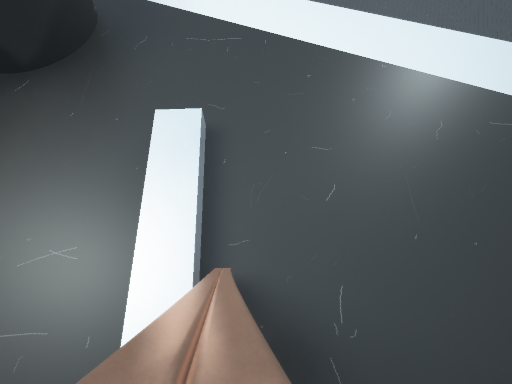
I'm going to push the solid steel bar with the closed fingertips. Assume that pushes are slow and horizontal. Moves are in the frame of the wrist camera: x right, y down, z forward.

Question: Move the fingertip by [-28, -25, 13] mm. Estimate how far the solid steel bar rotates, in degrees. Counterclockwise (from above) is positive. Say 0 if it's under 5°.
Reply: -13
